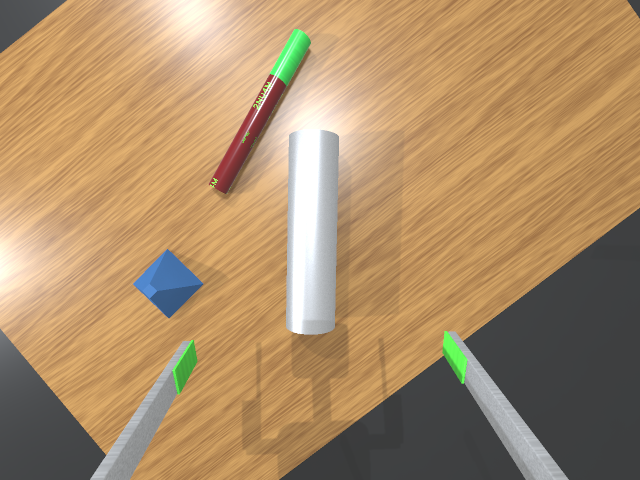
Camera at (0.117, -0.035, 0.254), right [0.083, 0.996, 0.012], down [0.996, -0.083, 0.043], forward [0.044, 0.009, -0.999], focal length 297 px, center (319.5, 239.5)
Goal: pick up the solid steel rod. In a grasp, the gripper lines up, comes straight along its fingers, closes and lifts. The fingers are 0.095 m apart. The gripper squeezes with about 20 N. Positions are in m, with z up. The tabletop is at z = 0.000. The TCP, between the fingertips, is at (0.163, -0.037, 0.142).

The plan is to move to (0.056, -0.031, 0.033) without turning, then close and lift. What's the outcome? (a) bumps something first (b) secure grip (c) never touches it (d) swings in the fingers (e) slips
e
